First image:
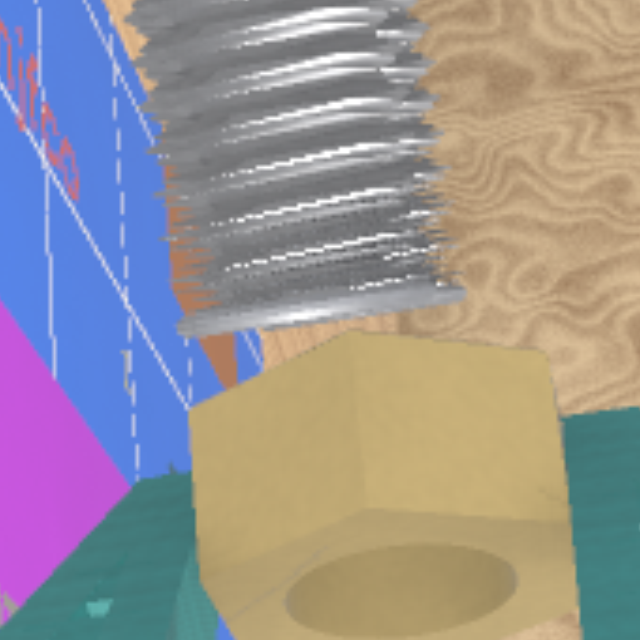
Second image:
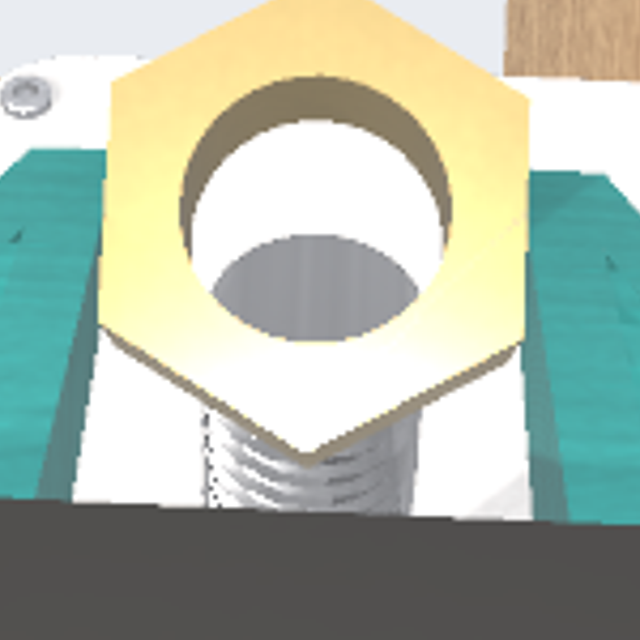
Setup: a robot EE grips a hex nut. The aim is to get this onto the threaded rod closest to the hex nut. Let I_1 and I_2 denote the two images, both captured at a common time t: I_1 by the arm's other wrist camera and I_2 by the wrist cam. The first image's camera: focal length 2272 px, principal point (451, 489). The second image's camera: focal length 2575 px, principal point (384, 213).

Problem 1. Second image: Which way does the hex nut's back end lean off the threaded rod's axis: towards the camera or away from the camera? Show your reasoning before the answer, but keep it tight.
If it were straight, the hex nut would be seen about 39° from end-on
It's seen about 9° from end-on
Its back end leans 39 - 9 = 30° towards the camera, so its leading end points away from the camera
Answer: Towards
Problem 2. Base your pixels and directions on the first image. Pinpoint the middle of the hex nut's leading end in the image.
(382, 423)
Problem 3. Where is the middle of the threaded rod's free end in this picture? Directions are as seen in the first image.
(363, 316)
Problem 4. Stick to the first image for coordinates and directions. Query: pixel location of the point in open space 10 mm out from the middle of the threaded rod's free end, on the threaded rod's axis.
(391, 497)
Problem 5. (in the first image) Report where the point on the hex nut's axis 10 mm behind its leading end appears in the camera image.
(401, 590)
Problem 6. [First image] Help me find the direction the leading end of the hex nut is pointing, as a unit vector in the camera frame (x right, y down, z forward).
[-0.11, -0.90, 0.43]
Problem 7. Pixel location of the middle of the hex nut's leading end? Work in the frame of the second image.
(316, 244)
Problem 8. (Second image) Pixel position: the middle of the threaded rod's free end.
(316, 317)
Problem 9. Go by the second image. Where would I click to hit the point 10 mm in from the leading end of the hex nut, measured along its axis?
(315, 209)
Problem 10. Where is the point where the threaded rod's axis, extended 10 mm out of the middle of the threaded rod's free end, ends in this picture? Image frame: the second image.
(322, 191)
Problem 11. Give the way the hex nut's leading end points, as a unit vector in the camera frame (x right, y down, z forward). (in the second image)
[-0.02, 0.17, 0.98]
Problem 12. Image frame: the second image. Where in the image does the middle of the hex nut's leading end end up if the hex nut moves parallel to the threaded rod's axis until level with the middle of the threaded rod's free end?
(313, 316)
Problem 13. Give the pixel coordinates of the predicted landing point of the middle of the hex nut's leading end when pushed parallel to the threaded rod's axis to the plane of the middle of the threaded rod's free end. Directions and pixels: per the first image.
(366, 316)
